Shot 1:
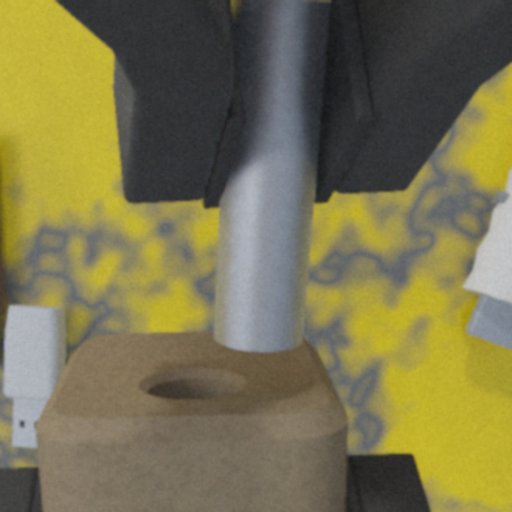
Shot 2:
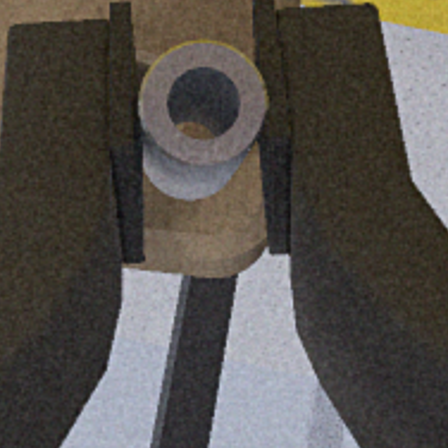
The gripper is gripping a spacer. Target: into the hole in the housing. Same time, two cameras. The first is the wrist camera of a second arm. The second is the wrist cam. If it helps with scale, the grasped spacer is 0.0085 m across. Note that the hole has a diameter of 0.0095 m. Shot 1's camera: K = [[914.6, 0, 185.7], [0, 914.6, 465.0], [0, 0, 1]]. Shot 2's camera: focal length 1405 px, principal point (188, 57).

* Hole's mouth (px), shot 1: (192, 383)
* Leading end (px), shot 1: (258, 337)
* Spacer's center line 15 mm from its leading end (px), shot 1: (268, 175)
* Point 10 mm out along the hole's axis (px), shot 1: (190, 285)
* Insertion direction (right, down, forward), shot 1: [0.03, 0.93, 0.37]
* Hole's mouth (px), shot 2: (124, 108)
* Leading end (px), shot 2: (189, 149)
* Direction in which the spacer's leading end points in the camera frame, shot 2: [-0.03, 0.17, 0.99]
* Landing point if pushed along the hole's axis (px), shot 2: (190, 160)
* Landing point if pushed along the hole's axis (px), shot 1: (258, 393)

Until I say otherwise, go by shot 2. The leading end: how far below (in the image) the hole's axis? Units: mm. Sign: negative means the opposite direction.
5

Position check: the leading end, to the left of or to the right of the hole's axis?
Right

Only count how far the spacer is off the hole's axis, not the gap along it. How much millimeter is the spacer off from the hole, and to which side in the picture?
6 mm to the right

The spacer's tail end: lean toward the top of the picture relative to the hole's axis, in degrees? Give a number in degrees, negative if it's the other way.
-4

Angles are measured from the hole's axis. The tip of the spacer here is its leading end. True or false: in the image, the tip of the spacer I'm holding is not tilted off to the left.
False

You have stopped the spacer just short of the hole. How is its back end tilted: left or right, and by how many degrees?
Right, 3°
